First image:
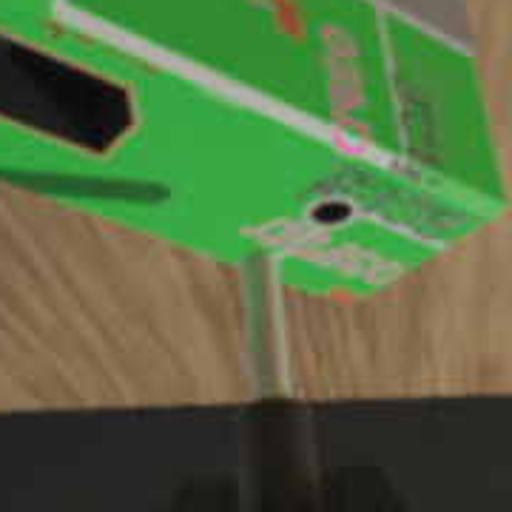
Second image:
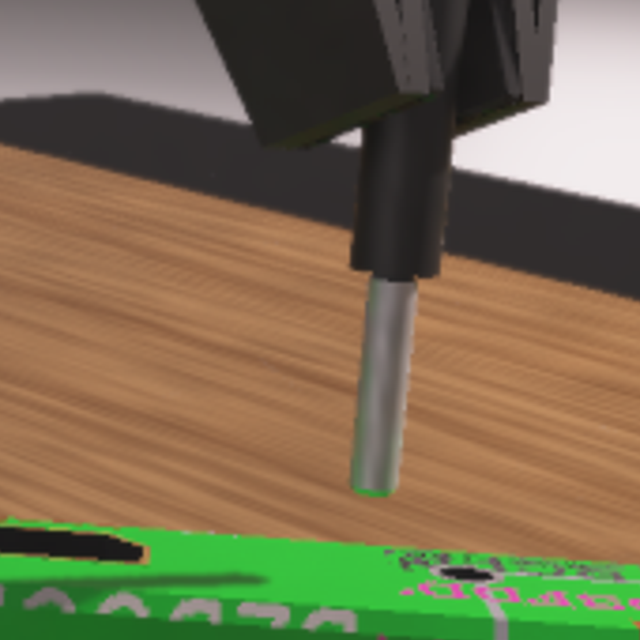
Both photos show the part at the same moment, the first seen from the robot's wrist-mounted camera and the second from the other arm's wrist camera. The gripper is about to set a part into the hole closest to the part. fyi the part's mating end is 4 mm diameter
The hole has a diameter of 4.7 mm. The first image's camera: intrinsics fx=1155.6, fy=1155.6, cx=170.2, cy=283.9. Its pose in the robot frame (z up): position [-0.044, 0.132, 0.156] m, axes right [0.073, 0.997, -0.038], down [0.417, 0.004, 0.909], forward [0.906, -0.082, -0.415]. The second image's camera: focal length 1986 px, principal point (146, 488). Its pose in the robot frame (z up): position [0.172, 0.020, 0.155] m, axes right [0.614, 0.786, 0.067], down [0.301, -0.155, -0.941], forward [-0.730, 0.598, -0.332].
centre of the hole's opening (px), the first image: (331, 212)
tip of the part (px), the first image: (257, 256)
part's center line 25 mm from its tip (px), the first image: (278, 480)
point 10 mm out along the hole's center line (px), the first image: (342, 290)
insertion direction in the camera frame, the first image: [-0.05, -0.85, 0.52]
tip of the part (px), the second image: (372, 492)
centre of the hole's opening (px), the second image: (466, 574)
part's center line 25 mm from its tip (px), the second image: (402, 183)
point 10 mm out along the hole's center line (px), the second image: (478, 457)
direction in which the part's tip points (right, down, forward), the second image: [-0.07, 0.98, 0.20]
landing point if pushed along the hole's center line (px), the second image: (364, 575)
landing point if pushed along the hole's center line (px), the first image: (251, 202)
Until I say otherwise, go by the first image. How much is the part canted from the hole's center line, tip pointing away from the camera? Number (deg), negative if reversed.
0
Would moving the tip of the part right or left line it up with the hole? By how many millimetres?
right, 8.5 mm
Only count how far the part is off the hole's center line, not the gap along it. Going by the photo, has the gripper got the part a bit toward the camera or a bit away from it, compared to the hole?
A bit toward the camera, 4.0 mm.
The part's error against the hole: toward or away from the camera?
Toward
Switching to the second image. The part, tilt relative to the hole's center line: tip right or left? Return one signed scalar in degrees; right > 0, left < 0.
0
